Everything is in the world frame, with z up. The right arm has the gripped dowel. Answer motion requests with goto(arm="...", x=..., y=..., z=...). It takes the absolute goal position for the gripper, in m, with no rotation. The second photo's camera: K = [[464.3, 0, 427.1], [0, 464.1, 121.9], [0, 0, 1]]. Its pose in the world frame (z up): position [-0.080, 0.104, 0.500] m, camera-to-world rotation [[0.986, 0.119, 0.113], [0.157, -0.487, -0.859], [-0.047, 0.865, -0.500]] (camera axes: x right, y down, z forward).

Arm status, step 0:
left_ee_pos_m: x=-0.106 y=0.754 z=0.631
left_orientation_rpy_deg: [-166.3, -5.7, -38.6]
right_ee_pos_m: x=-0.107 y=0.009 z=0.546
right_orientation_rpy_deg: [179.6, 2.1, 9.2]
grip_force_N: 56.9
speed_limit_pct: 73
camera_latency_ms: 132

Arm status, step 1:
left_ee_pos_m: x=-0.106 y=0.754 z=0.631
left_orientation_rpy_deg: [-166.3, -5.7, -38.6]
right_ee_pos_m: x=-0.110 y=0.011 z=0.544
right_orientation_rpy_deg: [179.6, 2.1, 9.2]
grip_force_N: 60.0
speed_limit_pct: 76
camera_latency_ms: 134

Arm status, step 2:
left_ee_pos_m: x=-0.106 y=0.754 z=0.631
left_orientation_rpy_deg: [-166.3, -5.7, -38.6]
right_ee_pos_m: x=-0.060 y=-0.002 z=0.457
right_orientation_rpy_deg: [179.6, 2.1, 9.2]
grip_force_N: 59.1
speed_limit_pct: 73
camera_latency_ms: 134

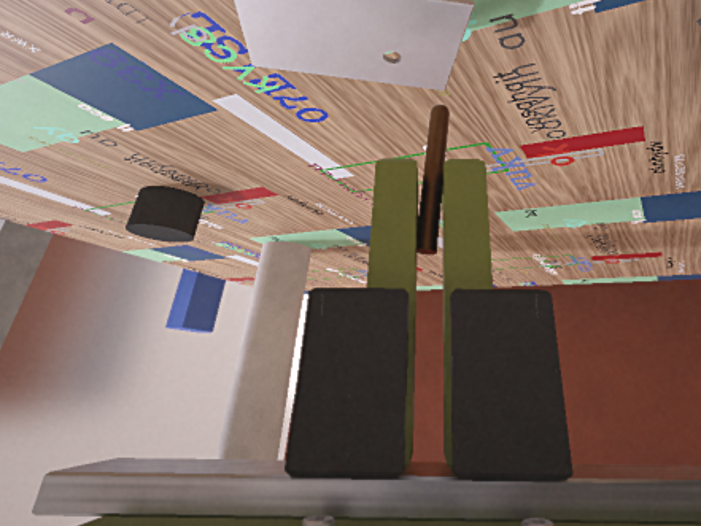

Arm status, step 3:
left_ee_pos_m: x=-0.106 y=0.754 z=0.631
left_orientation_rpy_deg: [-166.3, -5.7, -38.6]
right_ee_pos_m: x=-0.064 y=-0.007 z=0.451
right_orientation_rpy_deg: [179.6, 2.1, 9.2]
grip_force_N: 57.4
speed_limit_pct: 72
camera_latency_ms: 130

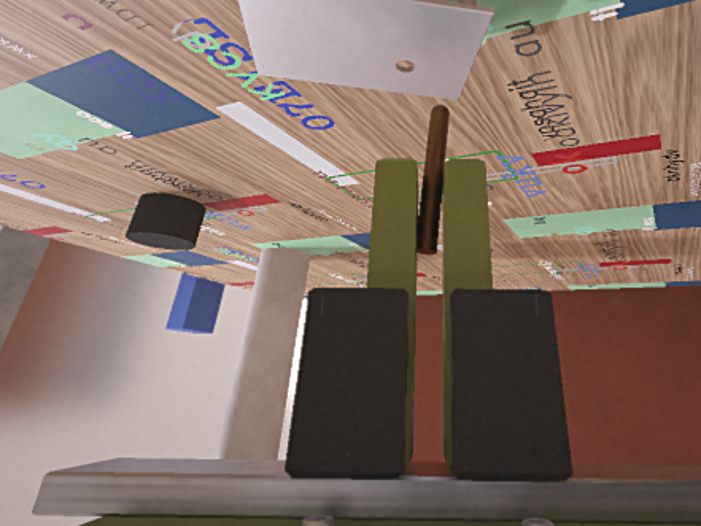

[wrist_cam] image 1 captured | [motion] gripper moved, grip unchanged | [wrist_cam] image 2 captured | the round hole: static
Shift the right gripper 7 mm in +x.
goto(arm="right", x=-0.057, y=-0.007, z=0.451)

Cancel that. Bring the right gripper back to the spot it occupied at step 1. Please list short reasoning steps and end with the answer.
Now at x=-0.064 y=-0.007 z=0.451
Move by x=-0.046 y=0.018 z=0.093
x: -0.064 - 0.046 = -0.110
y: -0.007 + 0.018 = 0.011
z: 0.451 + 0.093 = 0.544
=> goto(arm="right", x=-0.110, y=0.011, z=0.544)

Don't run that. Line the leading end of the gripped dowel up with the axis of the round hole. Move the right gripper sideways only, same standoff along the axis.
goto(arm="right", x=-0.075, y=-0.003, z=0.451)
